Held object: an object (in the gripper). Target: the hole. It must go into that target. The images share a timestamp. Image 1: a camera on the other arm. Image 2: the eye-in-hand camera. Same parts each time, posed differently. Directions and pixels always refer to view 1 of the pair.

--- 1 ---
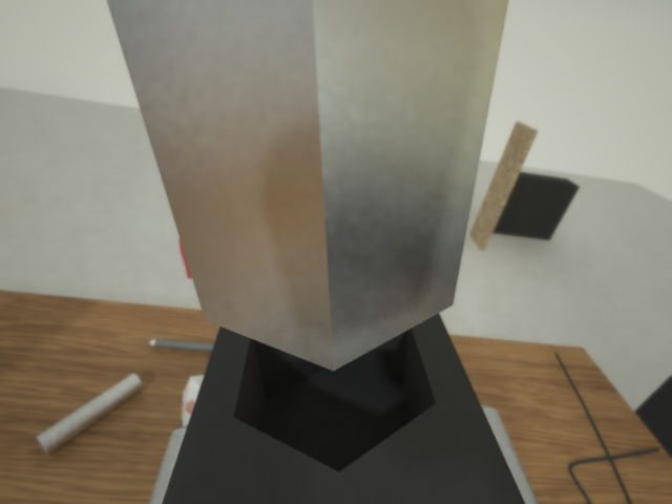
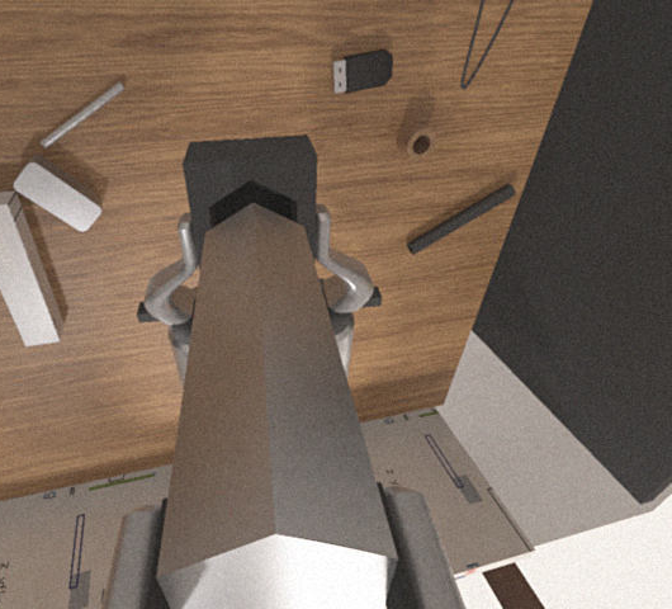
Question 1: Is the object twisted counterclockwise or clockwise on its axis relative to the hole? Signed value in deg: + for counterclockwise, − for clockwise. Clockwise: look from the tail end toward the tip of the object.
0
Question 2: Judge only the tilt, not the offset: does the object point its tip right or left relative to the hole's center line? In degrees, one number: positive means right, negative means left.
0
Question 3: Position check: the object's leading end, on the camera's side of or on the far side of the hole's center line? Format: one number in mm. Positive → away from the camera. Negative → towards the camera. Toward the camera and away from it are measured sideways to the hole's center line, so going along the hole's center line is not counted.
0.0
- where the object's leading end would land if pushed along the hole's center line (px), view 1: x=333, y=363

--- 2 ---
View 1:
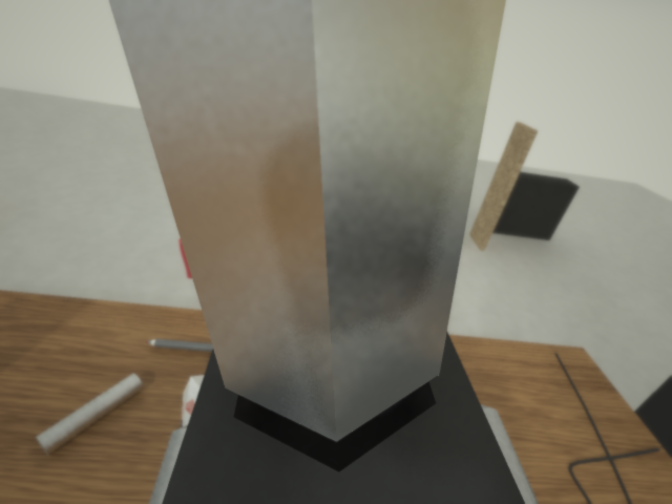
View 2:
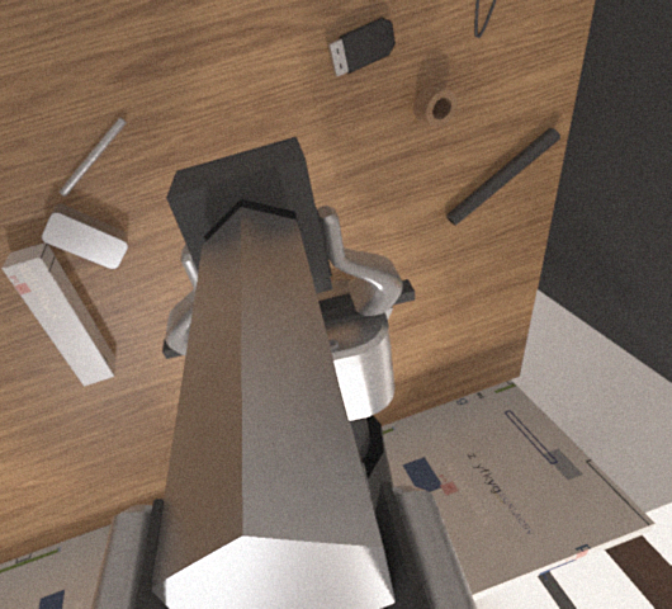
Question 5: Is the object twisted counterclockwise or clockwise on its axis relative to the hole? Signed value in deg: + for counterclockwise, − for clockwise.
0
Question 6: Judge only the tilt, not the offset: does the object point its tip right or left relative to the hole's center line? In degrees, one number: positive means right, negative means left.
0
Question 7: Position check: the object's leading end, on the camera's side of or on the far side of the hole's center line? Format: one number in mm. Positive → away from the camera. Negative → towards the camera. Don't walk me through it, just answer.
0.1
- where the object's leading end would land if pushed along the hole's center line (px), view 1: x=332, y=363

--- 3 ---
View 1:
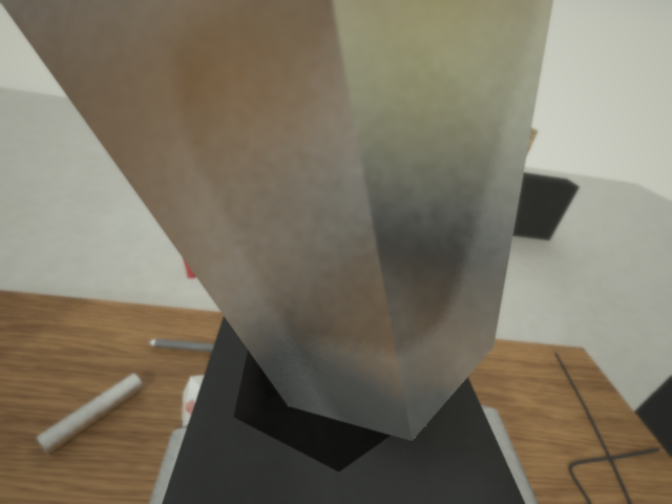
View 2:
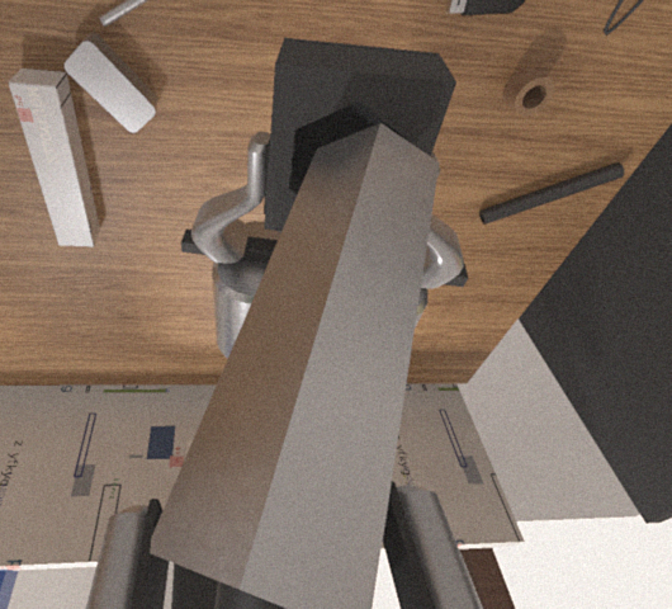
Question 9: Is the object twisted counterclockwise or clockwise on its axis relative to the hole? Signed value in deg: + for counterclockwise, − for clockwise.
6
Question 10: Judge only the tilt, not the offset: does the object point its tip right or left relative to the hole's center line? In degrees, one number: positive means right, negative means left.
10
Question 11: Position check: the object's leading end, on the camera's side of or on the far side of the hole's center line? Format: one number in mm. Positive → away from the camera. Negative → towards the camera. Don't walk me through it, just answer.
0.5
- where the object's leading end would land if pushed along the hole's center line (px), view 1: x=373, y=361

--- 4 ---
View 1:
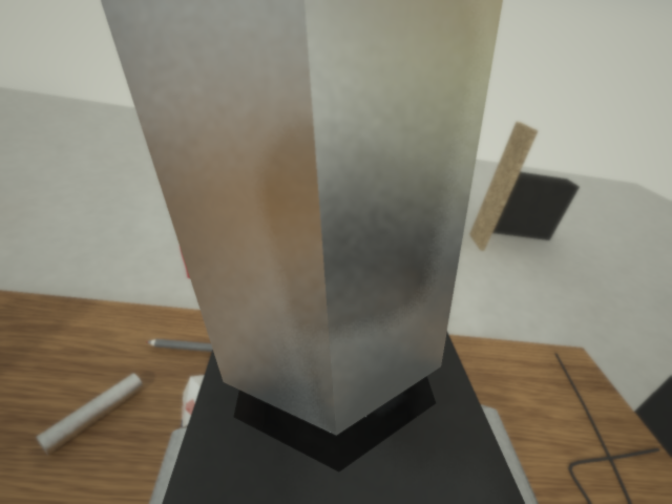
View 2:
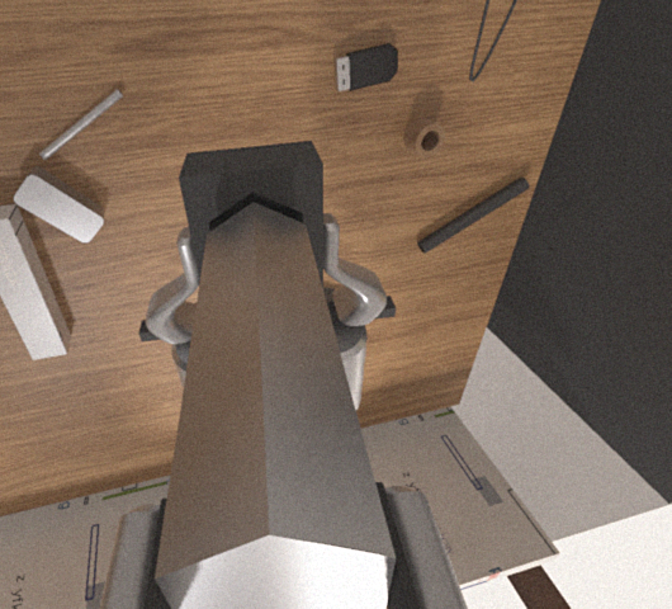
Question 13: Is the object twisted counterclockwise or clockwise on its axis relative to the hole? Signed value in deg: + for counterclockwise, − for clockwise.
0
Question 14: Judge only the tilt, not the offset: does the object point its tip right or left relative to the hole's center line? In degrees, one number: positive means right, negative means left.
0
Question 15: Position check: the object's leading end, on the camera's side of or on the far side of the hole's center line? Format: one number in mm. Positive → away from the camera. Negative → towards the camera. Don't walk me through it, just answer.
0.0
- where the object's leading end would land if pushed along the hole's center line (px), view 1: x=332, y=363

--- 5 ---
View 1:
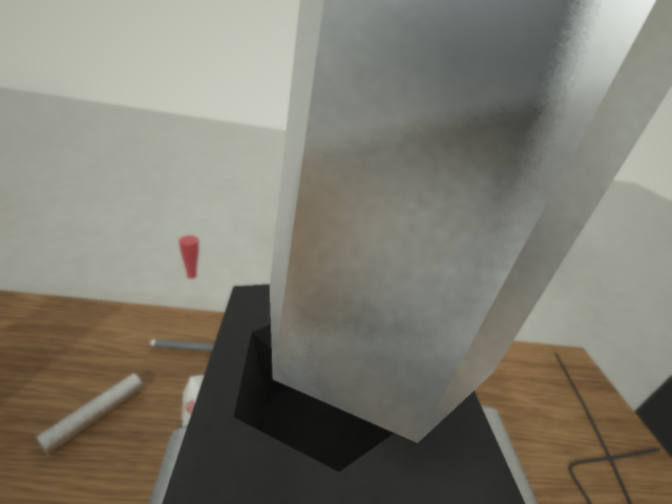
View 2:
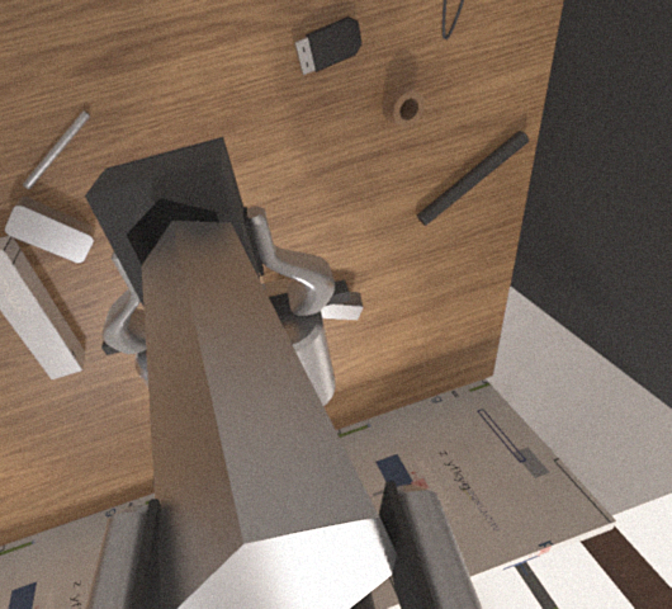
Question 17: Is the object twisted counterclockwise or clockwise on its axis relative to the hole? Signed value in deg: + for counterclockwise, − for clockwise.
7
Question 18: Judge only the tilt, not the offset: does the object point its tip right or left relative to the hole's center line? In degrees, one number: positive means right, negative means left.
-12
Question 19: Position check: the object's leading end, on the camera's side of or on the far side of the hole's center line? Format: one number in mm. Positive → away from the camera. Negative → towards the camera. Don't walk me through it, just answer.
-2.5
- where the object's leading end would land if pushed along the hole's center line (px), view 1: x=372, y=375

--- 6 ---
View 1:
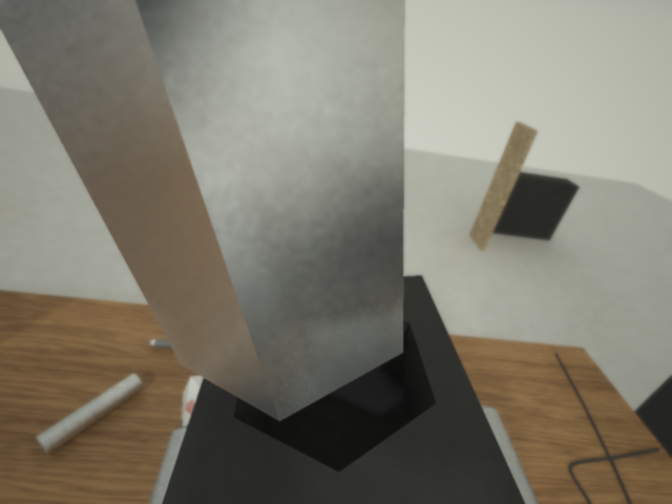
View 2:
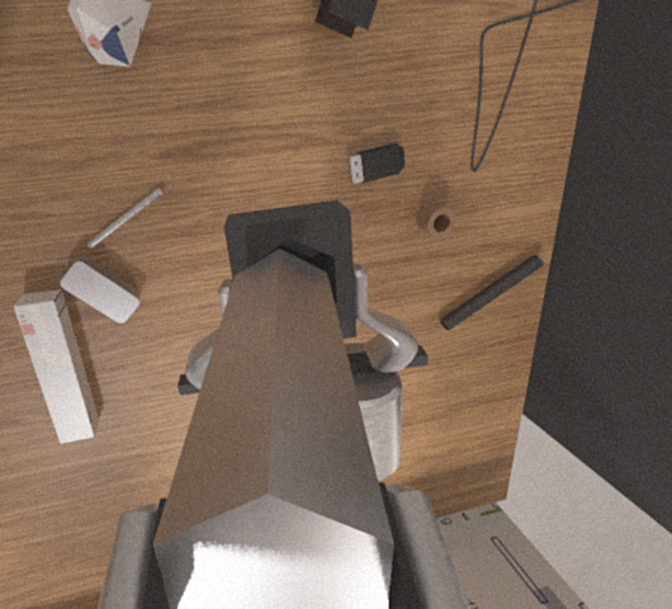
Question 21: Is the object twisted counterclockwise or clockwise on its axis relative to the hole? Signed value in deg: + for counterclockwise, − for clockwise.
-4
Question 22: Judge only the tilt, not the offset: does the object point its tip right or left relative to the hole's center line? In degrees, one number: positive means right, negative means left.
4
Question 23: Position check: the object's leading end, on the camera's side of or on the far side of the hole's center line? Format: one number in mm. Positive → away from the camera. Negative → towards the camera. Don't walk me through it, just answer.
0.6
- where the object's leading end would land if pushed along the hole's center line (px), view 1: x=302, y=364
